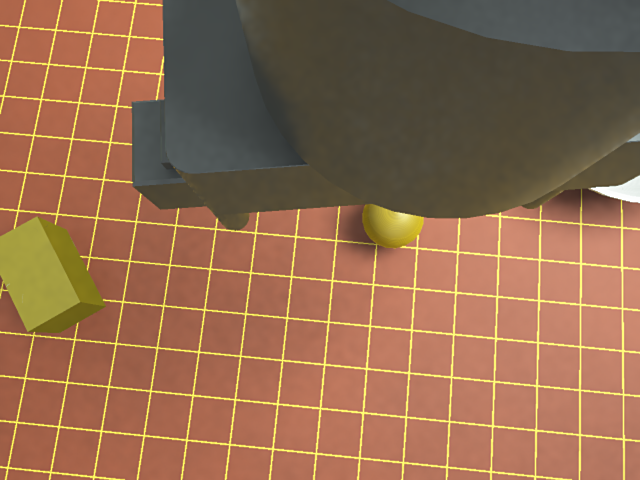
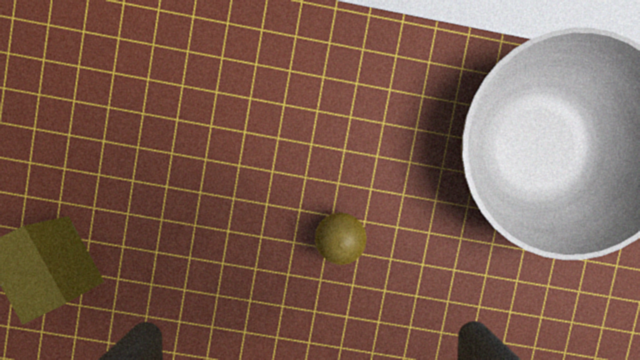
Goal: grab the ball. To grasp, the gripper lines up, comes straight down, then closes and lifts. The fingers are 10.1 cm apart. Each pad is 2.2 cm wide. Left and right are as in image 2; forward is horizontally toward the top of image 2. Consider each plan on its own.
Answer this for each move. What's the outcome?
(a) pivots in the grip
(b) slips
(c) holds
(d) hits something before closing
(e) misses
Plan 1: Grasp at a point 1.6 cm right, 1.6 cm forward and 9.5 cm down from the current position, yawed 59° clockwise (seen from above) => b
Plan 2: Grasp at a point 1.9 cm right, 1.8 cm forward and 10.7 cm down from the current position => c
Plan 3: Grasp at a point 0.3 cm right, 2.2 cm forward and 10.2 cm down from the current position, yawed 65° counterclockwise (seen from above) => b
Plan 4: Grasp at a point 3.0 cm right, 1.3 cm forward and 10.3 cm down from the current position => c
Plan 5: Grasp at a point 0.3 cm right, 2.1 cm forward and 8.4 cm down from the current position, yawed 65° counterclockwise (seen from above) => e
